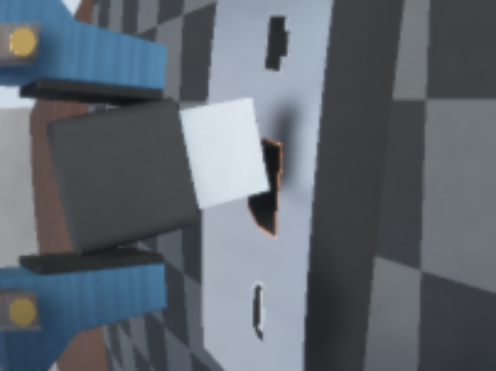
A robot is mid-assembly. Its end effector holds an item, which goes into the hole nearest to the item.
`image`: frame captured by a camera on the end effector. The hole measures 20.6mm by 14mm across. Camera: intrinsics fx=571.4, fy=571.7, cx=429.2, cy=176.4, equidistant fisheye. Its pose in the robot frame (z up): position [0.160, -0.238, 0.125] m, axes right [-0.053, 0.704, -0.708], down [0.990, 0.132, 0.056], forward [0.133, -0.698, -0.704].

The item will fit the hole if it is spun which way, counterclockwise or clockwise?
clockwise
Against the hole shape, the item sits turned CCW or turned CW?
CCW
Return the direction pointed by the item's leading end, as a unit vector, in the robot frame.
[-0.17, 0.01, -0.99]
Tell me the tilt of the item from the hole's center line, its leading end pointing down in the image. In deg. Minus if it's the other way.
-10
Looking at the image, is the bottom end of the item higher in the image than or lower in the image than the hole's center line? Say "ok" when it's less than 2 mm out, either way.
Higher
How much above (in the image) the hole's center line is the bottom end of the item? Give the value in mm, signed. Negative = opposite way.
9.0
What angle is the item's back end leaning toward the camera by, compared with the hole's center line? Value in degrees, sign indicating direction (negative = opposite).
-2
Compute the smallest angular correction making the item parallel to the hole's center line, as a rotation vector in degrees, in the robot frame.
[-1, -10, 0]
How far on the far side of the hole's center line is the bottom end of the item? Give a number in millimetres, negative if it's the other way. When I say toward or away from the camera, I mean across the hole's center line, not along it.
-1.9
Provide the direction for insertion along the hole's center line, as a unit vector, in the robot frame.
[0.00, 0.00, -1.00]
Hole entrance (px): (263, 184)
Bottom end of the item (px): (248, 145)
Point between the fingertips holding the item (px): (145, 176)
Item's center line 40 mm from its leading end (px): (71, 187)
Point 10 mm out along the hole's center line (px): (223, 187)
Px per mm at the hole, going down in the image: 4.4
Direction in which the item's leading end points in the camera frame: [0.72, -0.22, 0.66]
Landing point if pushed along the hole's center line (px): (265, 144)
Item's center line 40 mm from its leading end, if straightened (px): (68, 151)
